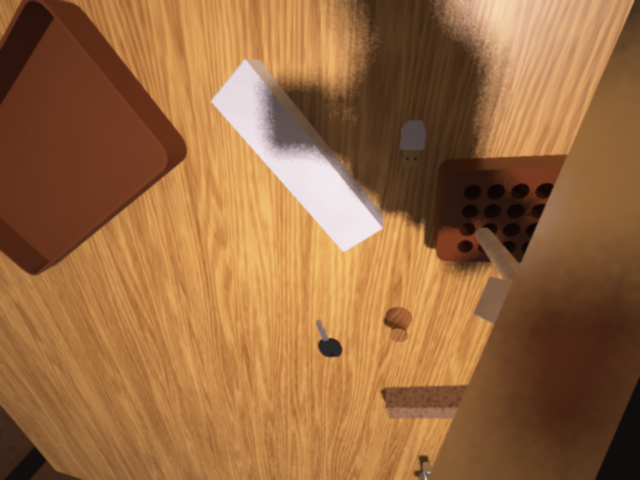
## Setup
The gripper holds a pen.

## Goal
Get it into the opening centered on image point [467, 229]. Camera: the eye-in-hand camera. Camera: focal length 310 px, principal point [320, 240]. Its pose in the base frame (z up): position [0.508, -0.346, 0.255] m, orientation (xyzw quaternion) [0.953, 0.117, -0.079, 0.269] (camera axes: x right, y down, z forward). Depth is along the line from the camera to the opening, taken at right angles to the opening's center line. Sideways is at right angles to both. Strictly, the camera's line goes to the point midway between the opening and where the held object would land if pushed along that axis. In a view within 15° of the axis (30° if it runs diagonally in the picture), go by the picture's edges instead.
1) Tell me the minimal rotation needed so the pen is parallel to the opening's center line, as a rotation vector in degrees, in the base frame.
[12, 7, 0]
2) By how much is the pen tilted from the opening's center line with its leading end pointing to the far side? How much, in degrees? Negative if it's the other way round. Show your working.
If it were straight, the pen would be seen about 30° from end-on
It's seen about 17° from end-on
Its back end leans 30 - 17 = 13° to the near side, so its leading end points to the far side
Answer: 13
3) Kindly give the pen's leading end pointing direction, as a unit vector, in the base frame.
[0.12, -0.21, -0.97]
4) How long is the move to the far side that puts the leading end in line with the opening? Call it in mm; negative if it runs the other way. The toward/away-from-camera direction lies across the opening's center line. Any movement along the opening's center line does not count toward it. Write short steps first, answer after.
Leading end at [478, 228], opening at [467, 229]
Gap along the axis ≈ 8.1 mm
Pushed straight in, it lands at [475, 222]
Its miss has a component of 4.0 px to the near side
Scale that way ≈ 1.35 px/mm
Offset = 4.0 / 1.35 = 3.0 mm
Answer: 3.0
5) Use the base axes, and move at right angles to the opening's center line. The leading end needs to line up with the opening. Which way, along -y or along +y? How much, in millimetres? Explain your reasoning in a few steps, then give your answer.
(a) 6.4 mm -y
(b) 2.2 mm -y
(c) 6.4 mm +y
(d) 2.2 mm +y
Move right ≈ -6.2 mm, along [0.74, 0.67, 0.00]
Move to the far side ≈ 3.0 mm, along [0.67, -0.74, 0.00]
y: -6.2 × 0.67 + 3.0 × -0.74 = -6.4 mm
Answer: a
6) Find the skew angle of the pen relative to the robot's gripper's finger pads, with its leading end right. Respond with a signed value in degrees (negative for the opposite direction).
9
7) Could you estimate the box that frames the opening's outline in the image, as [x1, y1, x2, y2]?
[459, 222, 475, 236]
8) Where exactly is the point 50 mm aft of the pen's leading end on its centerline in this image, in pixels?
[497, 253]
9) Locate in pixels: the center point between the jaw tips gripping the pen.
[530, 316]
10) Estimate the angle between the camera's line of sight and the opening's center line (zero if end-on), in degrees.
30°
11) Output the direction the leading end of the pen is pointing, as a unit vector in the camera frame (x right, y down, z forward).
[0.29, -0.28, 0.92]
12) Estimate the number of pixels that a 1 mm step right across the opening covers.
1.7
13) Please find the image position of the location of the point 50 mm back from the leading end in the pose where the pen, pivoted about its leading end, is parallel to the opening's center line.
[500, 275]
